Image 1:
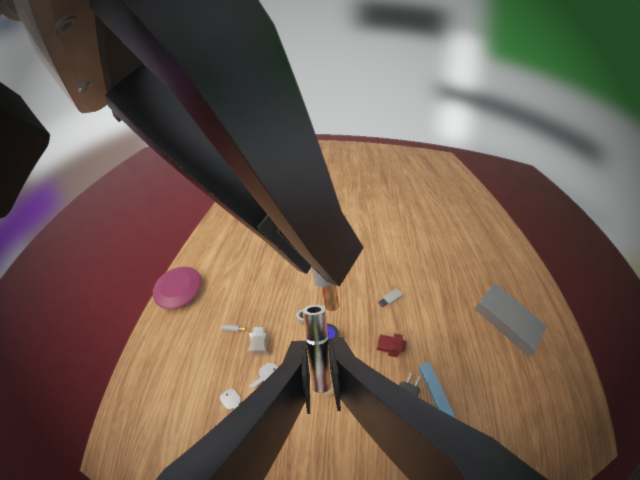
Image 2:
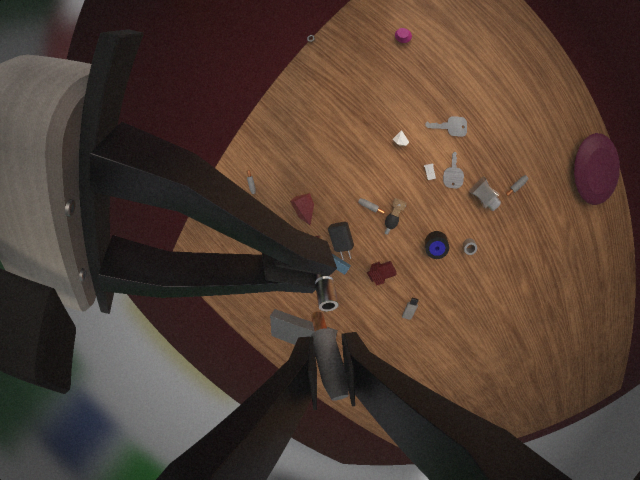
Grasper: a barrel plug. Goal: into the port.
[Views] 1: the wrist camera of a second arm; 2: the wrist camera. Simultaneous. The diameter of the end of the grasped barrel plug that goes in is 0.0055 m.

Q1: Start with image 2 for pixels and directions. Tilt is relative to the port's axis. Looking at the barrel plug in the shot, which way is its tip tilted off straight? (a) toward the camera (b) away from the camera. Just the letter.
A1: b

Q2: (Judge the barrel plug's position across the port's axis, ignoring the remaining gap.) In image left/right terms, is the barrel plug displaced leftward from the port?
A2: Yes

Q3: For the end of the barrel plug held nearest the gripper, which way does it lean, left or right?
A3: right

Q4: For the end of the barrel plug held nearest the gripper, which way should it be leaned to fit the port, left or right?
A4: left

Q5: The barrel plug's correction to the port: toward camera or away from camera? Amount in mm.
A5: Toward camera, 4.6 mm.

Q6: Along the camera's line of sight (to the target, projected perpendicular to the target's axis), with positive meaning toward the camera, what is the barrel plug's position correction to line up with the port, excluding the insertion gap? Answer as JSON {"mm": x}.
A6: {"mm": 4.6}

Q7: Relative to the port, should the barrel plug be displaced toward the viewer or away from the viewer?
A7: Toward the viewer
